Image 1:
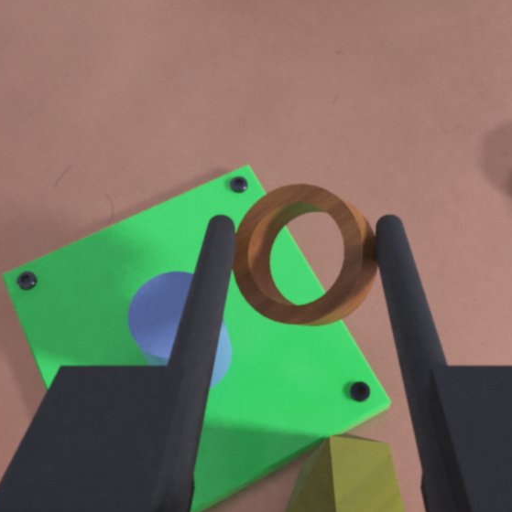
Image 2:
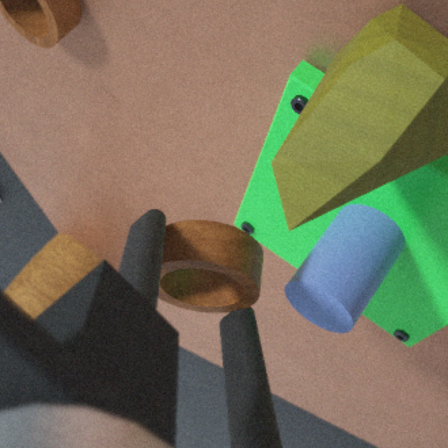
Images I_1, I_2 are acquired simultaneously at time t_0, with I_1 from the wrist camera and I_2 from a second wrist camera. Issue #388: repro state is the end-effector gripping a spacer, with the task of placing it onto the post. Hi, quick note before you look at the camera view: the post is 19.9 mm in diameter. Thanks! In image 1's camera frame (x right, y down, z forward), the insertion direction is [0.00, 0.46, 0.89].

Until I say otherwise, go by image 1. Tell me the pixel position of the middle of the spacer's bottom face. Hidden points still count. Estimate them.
[314, 259]
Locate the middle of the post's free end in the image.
[174, 313]
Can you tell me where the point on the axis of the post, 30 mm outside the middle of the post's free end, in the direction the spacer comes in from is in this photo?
[148, 252]
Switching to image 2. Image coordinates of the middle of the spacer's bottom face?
[207, 249]
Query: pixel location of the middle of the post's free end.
[317, 307]
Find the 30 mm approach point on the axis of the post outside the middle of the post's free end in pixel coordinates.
[253, 401]
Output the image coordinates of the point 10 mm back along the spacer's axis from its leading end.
[202, 285]
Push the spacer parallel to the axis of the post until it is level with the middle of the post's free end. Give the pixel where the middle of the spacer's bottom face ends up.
[224, 228]
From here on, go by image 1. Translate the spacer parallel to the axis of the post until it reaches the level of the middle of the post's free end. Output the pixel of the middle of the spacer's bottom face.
[314, 274]
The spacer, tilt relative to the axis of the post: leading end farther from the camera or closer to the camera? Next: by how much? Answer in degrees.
13.6° farther
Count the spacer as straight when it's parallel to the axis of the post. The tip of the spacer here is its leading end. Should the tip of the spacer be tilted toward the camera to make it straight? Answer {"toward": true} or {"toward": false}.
{"toward": true}
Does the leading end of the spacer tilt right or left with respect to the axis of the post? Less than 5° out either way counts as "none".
Right
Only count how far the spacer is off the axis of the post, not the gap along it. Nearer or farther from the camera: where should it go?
nearer
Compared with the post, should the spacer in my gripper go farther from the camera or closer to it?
It should go closer to the camera.
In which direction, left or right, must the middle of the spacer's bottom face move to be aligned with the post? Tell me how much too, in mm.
31.2 mm left
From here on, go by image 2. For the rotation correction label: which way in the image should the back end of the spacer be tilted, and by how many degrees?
Left, 27.5°
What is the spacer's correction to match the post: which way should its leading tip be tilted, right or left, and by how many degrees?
Right, 27.5 degrees
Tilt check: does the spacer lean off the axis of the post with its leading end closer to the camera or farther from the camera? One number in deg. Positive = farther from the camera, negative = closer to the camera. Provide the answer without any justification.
6.4
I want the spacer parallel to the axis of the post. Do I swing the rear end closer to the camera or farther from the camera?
Farther
